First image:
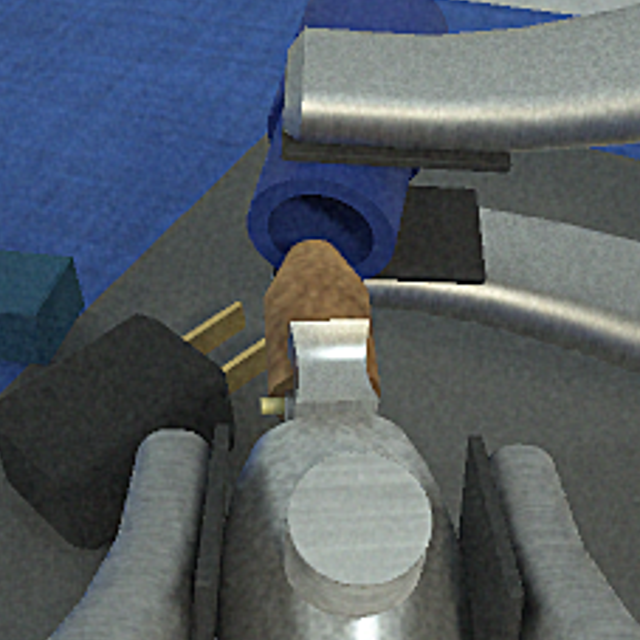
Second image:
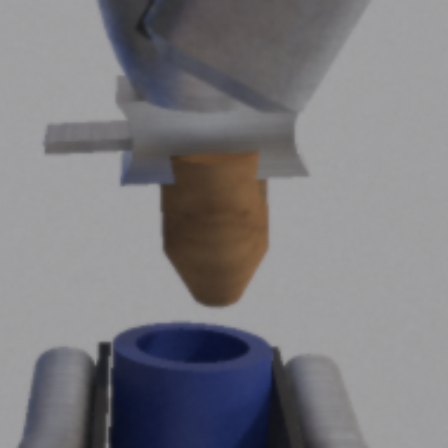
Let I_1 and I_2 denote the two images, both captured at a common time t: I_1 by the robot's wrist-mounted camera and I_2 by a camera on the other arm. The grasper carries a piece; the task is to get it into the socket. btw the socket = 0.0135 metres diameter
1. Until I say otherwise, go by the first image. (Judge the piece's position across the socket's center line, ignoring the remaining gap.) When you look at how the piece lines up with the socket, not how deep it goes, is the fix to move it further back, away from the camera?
Yes

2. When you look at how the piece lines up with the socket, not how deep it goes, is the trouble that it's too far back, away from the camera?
No
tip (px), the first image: (312, 254)
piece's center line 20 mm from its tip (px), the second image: (212, 137)
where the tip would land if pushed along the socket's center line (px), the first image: (322, 219)
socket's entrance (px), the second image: (192, 344)
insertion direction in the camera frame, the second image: [-0.04, 1.00, 0.04]
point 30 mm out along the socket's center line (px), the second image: (203, 91)
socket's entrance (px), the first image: (320, 233)
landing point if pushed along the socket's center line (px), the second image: (214, 345)
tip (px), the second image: (217, 294)

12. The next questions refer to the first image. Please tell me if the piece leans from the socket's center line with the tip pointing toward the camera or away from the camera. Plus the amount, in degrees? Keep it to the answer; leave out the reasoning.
toward, 4°
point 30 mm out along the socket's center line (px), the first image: (266, 431)

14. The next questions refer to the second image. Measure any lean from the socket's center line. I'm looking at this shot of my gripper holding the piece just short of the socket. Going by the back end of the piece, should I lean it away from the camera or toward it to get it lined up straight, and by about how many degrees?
Away from the camera, 16°
